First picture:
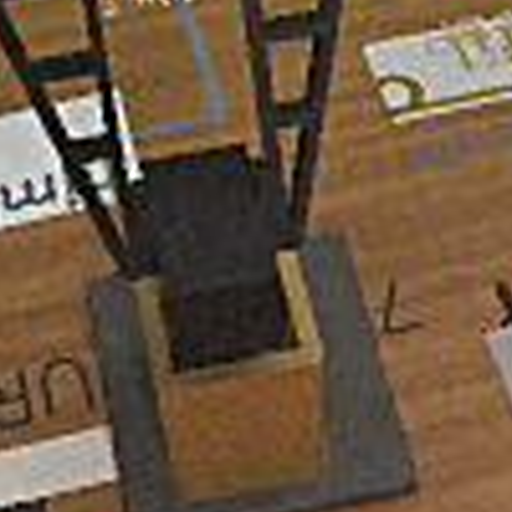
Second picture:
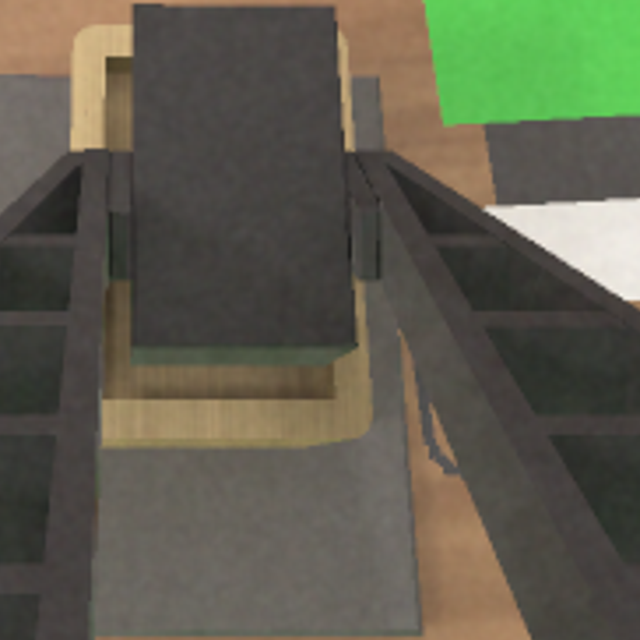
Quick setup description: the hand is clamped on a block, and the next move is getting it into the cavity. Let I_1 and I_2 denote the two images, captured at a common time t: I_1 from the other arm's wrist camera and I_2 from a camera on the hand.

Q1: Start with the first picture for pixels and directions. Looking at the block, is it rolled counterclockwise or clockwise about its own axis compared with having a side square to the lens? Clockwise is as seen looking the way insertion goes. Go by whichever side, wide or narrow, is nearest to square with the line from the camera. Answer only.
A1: counterclockwise
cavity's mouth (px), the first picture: (219, 285)
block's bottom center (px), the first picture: (215, 290)
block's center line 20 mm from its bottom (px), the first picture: (208, 230)
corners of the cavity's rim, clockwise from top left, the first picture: (143, 225), (263, 203), (301, 348), (172, 373)
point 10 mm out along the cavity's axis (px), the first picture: (216, 255)
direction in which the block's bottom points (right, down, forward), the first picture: [0.01, 0.59, 0.81]
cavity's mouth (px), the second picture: (214, 219)
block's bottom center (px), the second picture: (223, 207)
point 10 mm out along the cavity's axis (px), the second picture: (219, 204)
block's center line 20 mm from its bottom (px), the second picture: (236, 174)
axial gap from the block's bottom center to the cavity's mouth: 0 mm
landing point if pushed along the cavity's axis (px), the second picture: (223, 207)
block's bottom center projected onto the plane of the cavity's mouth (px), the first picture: (215, 291)

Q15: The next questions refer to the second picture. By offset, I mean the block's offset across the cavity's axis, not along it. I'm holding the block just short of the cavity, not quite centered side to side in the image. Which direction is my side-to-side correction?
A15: Leftward.

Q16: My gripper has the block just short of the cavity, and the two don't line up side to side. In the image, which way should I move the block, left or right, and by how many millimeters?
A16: Left, 1 mm
